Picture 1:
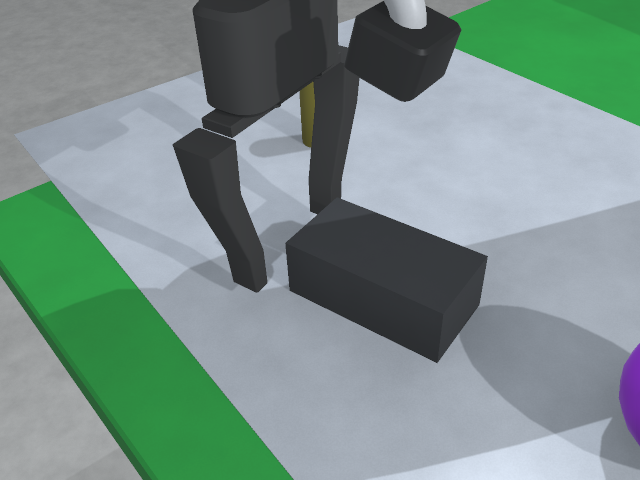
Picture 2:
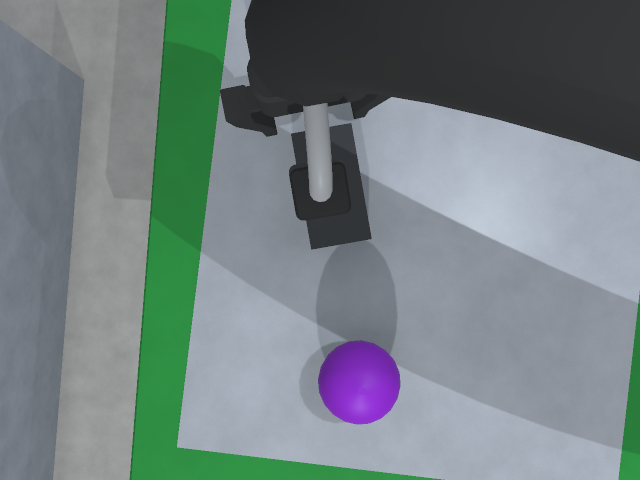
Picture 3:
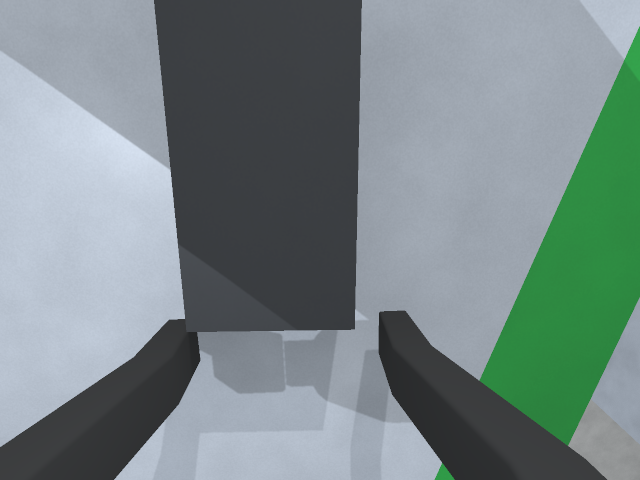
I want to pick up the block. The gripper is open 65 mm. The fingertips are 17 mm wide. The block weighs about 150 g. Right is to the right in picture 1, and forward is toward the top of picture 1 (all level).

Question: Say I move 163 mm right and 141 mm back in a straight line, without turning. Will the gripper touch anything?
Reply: Yes
